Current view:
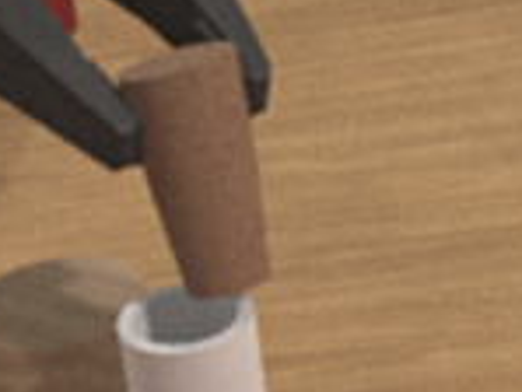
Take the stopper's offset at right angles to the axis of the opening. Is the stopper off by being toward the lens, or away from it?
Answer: Away from the lens, 4.5 mm.
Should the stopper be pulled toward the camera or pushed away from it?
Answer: pulled
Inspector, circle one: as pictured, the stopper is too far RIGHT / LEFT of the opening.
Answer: Right
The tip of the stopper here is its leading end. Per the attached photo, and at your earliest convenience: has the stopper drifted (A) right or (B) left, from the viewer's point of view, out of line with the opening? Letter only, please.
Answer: A
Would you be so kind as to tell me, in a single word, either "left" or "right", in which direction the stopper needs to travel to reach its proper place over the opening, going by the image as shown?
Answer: left
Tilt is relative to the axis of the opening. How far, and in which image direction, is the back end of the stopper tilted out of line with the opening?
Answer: 5° to the left
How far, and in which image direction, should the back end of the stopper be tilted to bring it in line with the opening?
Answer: 5° to the right
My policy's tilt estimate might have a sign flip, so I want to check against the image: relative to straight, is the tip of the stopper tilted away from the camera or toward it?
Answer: The tip is tilted toward the camera.
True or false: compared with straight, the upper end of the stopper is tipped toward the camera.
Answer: False
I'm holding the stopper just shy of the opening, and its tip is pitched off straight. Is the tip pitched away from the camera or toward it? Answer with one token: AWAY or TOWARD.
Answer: TOWARD
